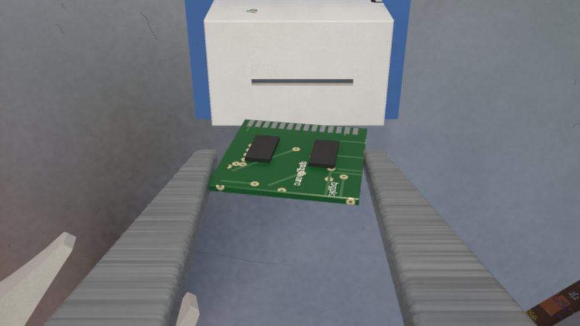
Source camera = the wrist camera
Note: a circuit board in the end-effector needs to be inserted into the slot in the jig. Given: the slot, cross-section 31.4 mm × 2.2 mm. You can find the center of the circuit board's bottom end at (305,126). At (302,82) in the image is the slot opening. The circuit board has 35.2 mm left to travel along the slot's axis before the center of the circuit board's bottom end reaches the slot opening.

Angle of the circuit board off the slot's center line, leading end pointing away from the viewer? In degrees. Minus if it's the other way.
1
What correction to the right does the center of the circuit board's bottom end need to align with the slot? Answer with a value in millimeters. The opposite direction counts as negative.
0
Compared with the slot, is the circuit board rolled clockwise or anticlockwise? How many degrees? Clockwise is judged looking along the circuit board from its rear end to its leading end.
0°
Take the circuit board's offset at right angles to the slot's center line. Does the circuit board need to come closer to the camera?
No.
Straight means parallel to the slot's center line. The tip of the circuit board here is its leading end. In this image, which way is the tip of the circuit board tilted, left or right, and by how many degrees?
Right, 10 degrees
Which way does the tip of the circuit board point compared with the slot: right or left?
Right
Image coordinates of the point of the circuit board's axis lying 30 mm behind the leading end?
(283,190)
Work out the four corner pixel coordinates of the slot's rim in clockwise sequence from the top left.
(251,78), (353,78), (353,85), (251,85)
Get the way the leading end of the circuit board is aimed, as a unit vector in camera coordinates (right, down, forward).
[0.17, -0.49, 0.86]
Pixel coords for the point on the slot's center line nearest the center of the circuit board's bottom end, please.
(305,133)
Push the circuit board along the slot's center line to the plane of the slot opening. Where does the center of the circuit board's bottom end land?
(302,76)
